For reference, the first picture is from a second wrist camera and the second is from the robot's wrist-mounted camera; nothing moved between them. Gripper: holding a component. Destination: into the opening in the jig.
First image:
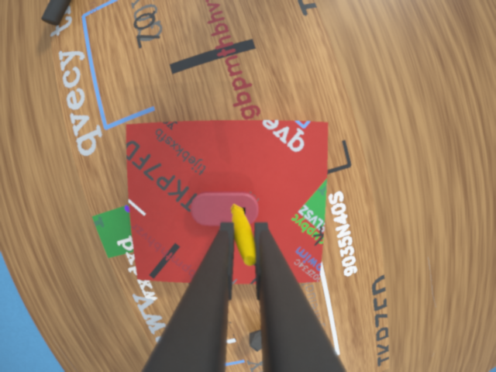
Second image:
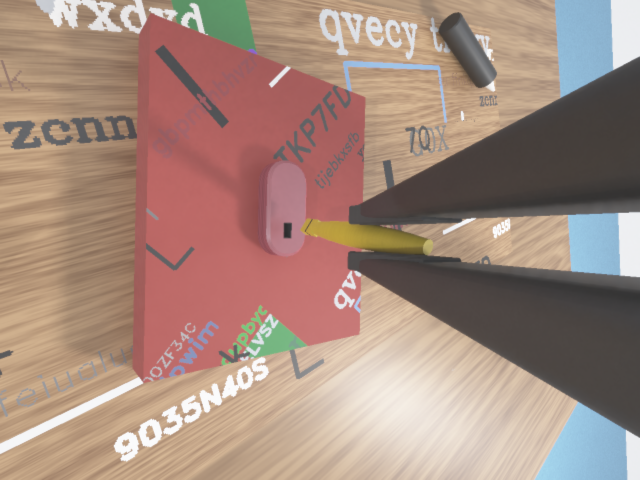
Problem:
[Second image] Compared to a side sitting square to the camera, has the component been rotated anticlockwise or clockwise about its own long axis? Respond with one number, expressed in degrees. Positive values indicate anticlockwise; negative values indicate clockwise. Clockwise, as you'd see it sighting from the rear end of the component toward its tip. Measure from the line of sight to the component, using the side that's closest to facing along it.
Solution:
-24.9
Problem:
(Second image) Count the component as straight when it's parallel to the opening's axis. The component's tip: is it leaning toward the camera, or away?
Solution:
away
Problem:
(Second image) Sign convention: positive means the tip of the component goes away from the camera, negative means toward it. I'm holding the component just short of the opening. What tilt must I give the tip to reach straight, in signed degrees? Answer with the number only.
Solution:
-5.2
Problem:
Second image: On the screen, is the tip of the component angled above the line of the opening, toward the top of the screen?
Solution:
Yes
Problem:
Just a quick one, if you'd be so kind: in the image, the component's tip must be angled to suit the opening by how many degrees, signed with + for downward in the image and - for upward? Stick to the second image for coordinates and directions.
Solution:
+5.6°
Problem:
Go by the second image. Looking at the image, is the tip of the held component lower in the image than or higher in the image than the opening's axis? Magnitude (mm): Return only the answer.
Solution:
2 mm higher
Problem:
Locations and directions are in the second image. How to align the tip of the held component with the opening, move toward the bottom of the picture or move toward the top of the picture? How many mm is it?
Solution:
2 mm down
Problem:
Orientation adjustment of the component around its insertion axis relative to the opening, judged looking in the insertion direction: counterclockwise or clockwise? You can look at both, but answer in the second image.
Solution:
counterclockwise
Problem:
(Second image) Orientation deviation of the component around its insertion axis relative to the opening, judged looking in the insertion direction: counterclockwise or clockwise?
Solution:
clockwise
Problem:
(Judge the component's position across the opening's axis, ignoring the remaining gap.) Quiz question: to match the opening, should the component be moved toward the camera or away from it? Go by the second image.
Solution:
Toward it
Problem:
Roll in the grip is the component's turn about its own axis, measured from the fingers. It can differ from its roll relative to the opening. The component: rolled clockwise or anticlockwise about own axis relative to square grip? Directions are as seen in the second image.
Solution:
Clockwise
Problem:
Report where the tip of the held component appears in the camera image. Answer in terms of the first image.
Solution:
(236, 208)
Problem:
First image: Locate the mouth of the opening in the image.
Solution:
(239, 210)
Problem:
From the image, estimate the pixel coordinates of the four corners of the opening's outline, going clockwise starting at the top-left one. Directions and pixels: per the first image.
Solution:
(234, 207), (245, 207), (245, 213), (234, 213)
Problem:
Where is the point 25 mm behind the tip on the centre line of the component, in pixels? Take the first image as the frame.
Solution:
(240, 222)
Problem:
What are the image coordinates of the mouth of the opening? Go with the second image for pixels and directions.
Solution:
(287, 230)
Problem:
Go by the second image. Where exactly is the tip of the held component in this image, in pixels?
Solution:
(306, 226)
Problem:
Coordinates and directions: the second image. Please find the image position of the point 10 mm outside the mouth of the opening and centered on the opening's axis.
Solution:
(300, 230)
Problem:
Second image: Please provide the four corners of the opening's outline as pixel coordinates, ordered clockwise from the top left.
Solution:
(284, 223), (291, 223), (290, 237), (284, 237)
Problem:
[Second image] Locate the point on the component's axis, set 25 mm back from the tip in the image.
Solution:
(340, 232)
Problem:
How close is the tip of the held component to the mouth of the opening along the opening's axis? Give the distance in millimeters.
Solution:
9 mm
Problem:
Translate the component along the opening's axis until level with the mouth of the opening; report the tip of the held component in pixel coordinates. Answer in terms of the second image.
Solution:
(294, 226)
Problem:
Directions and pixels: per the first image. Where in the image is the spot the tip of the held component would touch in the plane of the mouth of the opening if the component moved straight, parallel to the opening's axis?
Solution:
(236, 205)
